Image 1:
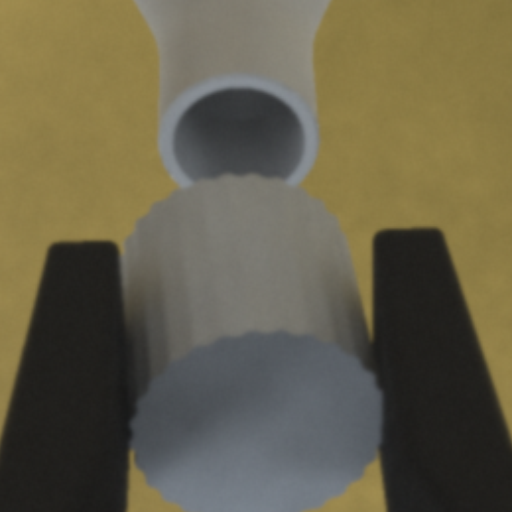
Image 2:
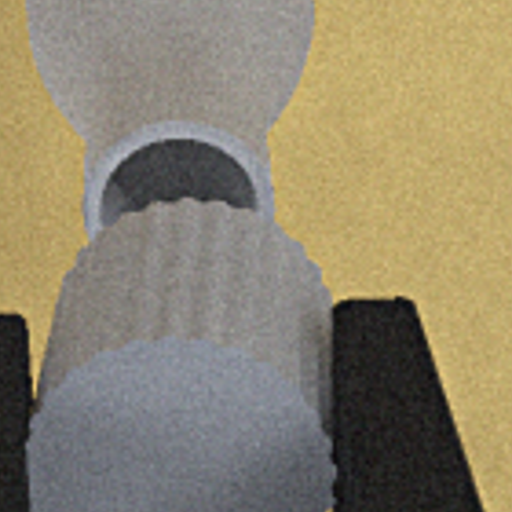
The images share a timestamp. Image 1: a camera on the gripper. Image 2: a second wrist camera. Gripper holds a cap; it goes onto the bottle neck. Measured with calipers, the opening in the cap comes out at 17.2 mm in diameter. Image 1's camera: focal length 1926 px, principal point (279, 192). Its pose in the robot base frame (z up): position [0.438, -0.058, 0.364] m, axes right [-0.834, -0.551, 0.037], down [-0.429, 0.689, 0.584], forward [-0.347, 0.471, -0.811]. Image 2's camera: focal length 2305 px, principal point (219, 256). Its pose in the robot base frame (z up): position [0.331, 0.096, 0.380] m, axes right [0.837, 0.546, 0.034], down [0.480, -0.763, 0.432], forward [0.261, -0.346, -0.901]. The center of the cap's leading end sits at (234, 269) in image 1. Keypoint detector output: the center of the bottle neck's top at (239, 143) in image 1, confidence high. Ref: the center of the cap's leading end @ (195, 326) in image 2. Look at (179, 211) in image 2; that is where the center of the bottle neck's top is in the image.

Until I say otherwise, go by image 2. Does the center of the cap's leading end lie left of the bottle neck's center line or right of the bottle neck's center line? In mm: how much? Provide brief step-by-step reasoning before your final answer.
Leading end at (195, 326), bottle neck at (179, 211)
Gap along the axis ≈ 20.4 mm
Pushed straight on, it lands at (189, 213)
Its miss has a component of 10.0 px right
Scale that way ≈ 12.04 px/mm
Offset = 10.0 / 12.04 = 0.8 mm
Answer: right, 0.8 mm
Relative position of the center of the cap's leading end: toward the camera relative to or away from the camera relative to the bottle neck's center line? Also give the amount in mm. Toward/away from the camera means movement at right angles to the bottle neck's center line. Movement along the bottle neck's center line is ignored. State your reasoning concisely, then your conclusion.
Image 2: leading end at (195, 326), bottle neck at (179, 211)
Image 1: leading end at (234, 269), bottle neck at (239, 143)
Let g be the gap along the axis, d the offset away from image 2's camera, and s the offset to the right in image 2
s ≈ 0.8 mm
In image 2 it looks 8.7 mm out along the axis: 0.41 g + 0.91 d = 8.7
In image 1 it looks 11.4 mm out along the axis: 0.56 g - 0.83 d + 0.01 s = 11.4
Solving: g = 20.7 mm, d = 0.2 mm
Answer: away, 0.2 mm
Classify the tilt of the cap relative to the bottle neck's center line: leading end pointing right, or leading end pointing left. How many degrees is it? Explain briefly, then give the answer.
Leading end at (195, 326)
20 mm back along its center line: (179, 464)
If it were straight, that would be at (202, 462)
The difference has a component of 22.8 px left
At about 14.87 px/mm, that's 22.8 / 14.87 = 1.5 mm
Its tail end leans asin(1.5 / 20) = 4° that way, so its leading end points right
Answer: right, 4°
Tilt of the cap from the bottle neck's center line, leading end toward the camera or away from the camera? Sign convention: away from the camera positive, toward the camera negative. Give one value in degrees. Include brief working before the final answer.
If it were straight, the cap would be seen about 27° from end-on
It's seen about 28° from end-on
Its tail end leans 28 - 27 = 1° away from the camera, so its leading end points toward the camera
Answer: -1
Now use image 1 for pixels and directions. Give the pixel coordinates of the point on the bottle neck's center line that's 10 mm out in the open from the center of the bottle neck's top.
(241, 202)
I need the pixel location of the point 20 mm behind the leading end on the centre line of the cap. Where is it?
(257, 417)
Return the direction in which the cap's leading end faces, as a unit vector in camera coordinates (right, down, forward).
[-0.11, -0.58, 0.81]
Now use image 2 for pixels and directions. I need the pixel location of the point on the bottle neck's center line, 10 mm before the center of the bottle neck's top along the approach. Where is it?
(181, 263)
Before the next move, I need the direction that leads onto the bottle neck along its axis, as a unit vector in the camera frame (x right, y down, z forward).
[-0.03, -0.43, 0.90]
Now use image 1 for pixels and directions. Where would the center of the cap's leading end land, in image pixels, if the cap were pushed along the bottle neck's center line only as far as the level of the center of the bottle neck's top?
(230, 142)
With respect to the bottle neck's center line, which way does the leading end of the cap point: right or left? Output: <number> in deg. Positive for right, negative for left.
-4
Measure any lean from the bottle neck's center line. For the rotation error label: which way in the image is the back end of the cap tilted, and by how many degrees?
Right, 4°
